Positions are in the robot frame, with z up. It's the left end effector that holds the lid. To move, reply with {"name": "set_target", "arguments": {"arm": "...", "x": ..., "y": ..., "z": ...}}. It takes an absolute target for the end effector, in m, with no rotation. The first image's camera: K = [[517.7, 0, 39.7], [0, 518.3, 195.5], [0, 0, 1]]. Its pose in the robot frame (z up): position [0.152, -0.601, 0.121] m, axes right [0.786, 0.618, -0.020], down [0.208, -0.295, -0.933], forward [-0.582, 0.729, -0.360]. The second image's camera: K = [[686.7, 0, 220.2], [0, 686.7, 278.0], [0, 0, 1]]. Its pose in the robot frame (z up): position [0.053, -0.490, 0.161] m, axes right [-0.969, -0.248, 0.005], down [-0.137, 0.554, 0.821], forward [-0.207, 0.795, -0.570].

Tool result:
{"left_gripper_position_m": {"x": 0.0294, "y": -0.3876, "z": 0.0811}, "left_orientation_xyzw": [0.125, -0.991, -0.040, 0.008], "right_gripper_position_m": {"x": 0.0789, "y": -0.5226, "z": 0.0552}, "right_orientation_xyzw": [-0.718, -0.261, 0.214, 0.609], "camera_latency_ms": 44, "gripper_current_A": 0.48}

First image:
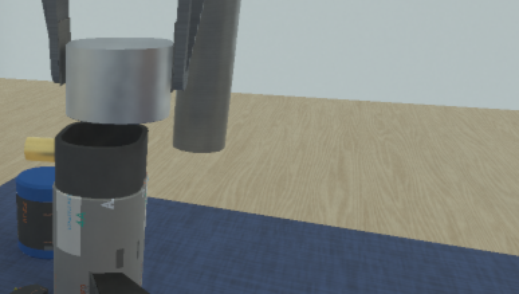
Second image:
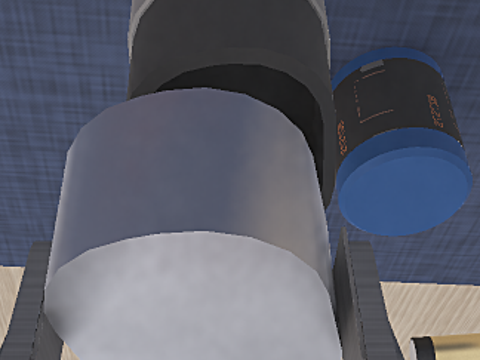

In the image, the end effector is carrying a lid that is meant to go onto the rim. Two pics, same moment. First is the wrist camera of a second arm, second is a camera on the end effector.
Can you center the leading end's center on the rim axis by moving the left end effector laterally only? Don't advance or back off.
{"name": "set_target", "arguments": {"arm": "left", "x": 0.0235, "y": -0.3908, "z": 0.0811}}
